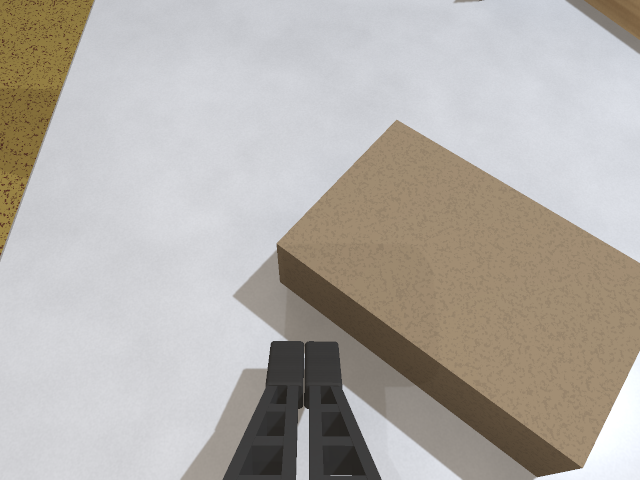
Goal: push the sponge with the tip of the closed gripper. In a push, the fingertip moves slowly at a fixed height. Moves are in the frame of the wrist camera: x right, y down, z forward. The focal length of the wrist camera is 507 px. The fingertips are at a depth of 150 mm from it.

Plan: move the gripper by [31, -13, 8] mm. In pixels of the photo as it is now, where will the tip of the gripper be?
[406, 305]

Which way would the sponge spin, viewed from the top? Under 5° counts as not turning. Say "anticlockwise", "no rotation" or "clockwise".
no rotation

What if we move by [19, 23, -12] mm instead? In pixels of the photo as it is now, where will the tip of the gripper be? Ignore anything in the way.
[372, 446]

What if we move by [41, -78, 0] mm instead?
[442, 89]

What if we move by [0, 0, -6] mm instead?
[303, 357]
